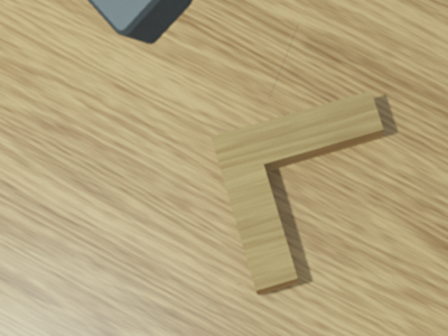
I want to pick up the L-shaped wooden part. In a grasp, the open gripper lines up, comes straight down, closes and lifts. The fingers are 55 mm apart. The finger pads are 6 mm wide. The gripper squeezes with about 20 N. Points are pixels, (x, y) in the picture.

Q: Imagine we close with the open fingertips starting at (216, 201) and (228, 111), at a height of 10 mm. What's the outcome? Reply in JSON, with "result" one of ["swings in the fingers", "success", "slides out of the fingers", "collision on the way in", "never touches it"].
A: {"result": "slides out of the fingers"}
